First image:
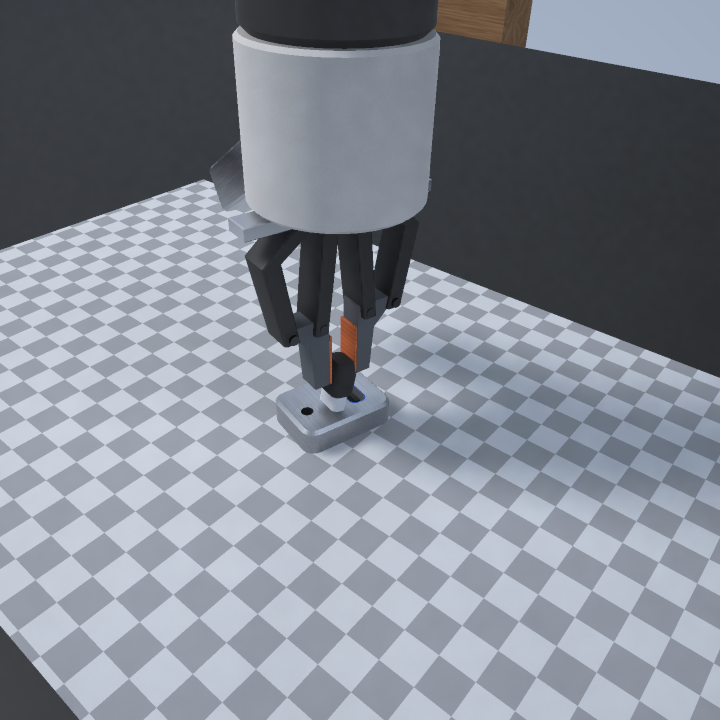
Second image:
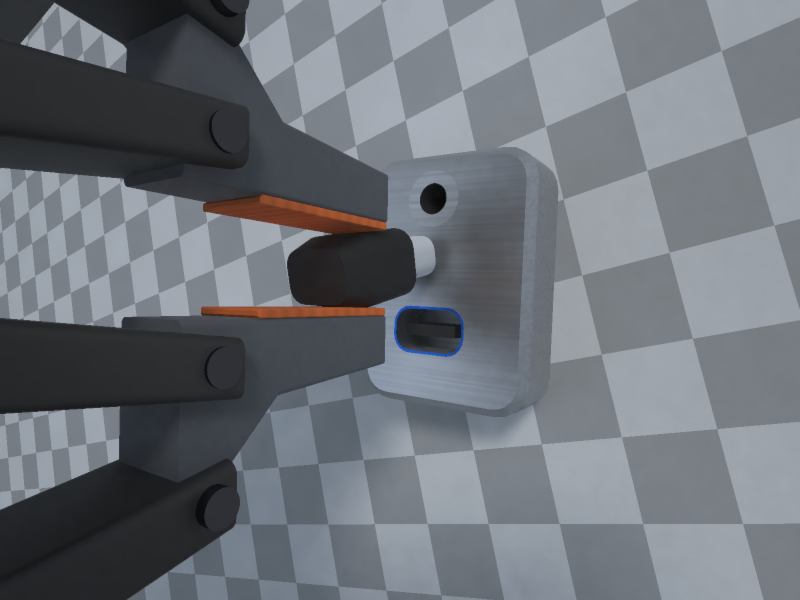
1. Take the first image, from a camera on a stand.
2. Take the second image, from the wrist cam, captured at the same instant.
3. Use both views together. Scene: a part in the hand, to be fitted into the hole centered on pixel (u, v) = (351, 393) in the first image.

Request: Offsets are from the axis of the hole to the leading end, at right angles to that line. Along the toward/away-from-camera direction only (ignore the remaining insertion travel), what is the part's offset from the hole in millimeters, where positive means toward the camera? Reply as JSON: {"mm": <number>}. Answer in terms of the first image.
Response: {"mm": 11.7}

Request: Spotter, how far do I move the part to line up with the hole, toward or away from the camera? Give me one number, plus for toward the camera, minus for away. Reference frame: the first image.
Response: -11.7 mm

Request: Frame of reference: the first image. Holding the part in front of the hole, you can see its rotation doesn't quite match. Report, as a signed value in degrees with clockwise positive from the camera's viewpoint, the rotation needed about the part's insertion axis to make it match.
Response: +2 degrees

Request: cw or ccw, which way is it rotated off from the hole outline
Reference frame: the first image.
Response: ccw

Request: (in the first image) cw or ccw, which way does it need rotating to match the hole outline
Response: cw

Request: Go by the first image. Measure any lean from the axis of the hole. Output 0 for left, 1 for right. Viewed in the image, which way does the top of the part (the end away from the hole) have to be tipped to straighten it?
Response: 0

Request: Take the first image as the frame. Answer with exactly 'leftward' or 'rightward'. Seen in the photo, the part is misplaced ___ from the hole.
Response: leftward

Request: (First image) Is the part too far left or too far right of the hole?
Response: left

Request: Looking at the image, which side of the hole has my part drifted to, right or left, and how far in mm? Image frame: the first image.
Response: Left, 9.8 mm

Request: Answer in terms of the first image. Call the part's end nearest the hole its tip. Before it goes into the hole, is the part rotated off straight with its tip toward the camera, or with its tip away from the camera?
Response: It's rotated with its tip toward the camera.

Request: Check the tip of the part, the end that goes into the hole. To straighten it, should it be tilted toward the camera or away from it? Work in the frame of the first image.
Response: Away from it

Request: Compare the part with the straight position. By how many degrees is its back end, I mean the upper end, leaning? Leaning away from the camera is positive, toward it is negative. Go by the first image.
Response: +7°
